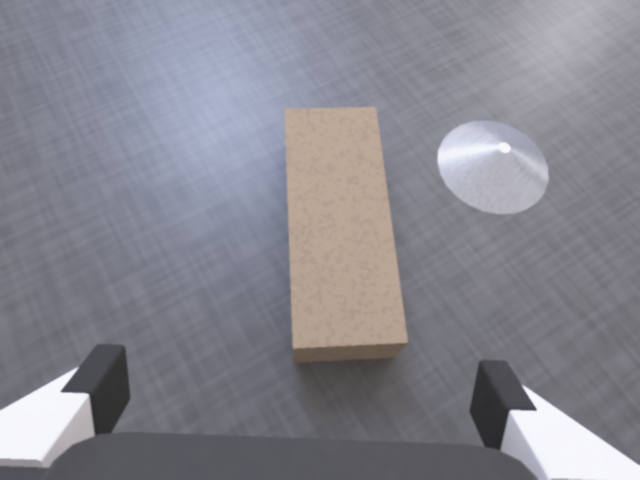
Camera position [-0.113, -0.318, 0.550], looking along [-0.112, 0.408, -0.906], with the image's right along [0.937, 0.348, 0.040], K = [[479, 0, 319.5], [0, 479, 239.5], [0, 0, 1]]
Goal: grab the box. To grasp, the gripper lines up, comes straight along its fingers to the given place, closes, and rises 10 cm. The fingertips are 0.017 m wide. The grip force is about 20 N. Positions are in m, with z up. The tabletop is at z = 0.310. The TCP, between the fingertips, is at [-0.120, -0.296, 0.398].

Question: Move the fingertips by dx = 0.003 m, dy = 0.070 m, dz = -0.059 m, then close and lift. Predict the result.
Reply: It's held firmly, and lifts cleanly.

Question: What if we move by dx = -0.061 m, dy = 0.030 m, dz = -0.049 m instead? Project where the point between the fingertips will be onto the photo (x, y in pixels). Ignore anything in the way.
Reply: [197, 281]

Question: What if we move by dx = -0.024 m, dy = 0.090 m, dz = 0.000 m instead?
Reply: [328, 134]

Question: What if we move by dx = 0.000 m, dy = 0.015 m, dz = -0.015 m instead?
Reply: [317, 344]

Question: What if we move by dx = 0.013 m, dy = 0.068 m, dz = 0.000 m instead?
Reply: [405, 211]
